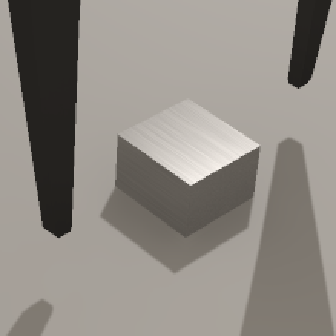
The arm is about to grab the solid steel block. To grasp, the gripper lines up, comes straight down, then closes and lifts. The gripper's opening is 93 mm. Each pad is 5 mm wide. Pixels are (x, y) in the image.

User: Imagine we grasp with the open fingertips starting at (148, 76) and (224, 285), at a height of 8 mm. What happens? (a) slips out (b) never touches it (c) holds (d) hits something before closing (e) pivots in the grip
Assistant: c
